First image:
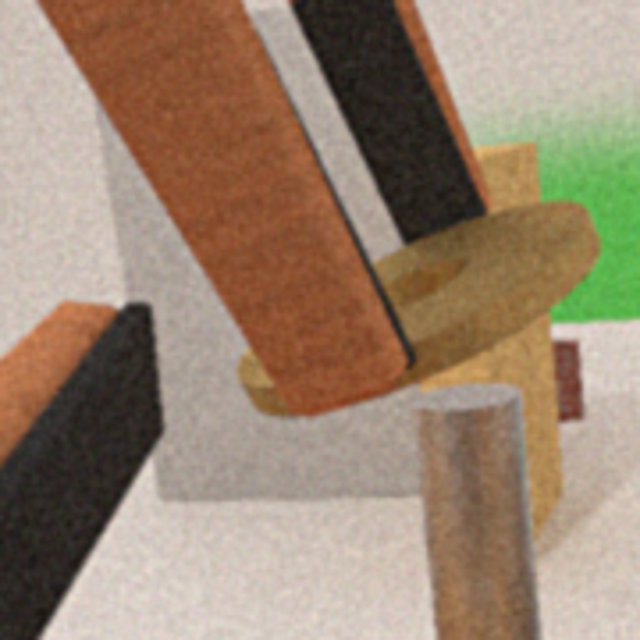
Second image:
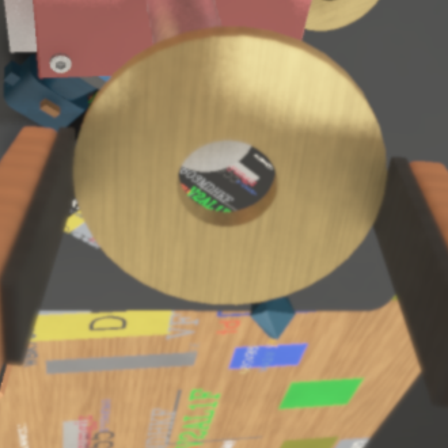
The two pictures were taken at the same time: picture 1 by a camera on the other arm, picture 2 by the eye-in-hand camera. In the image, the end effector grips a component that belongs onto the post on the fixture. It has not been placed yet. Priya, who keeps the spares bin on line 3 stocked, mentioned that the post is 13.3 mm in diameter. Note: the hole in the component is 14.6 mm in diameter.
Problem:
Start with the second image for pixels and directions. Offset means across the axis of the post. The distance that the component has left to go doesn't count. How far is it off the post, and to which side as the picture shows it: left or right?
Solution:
1.2 mm to the right
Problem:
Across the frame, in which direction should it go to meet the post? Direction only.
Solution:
left
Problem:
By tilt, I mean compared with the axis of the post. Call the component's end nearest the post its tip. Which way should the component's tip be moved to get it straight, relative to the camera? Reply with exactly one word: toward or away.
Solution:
toward
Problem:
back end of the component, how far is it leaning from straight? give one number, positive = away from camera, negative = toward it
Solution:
-19°
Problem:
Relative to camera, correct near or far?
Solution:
Far
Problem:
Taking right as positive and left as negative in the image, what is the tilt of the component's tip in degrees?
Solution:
6°
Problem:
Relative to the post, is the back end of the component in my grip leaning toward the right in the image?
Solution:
No
